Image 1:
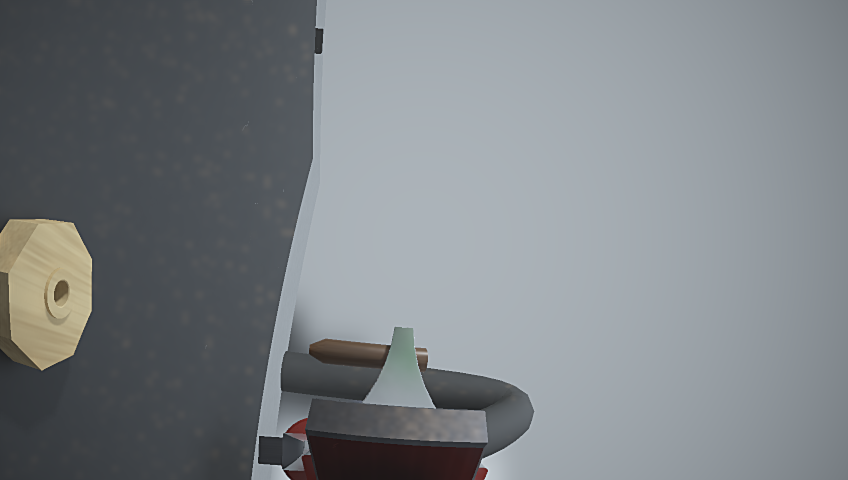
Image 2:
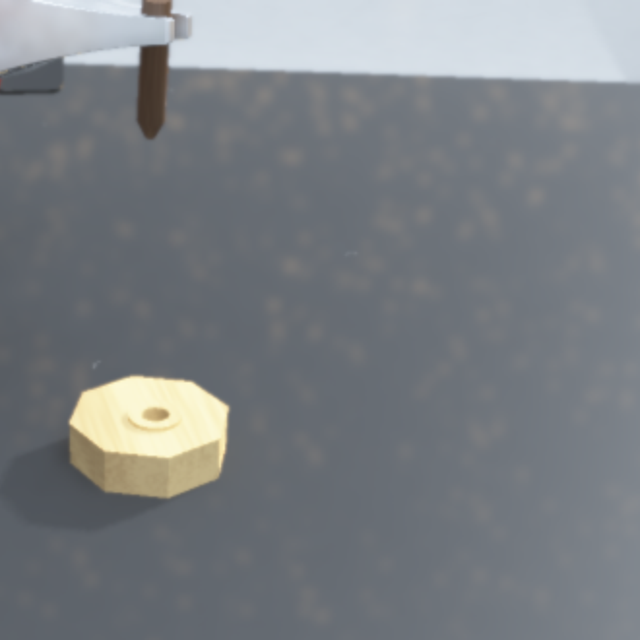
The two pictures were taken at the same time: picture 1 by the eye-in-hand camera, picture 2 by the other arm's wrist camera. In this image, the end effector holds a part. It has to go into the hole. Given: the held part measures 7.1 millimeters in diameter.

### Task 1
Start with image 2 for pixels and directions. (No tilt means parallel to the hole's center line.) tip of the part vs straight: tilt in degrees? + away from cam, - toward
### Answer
+7°

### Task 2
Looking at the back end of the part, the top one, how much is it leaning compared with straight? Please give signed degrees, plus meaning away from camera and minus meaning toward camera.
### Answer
-7°

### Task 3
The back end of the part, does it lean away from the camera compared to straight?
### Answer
No

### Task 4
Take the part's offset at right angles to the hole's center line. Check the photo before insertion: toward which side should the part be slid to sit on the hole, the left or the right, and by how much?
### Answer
The right, 2.7 mm

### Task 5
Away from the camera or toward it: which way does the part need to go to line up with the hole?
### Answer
away

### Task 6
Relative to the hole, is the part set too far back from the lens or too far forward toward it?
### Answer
Too far forward toward the lens, 4.8 mm.

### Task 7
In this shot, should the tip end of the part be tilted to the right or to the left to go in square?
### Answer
It should be tilted to the right.

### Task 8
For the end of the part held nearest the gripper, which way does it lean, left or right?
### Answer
right

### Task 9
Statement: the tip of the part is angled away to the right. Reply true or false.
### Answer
false
